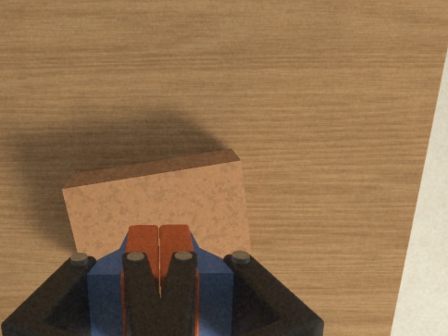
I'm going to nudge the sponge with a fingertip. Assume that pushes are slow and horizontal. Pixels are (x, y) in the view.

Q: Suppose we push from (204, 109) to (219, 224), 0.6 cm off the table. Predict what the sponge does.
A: It slides, and turns clockwise by about 45° (seen from above).
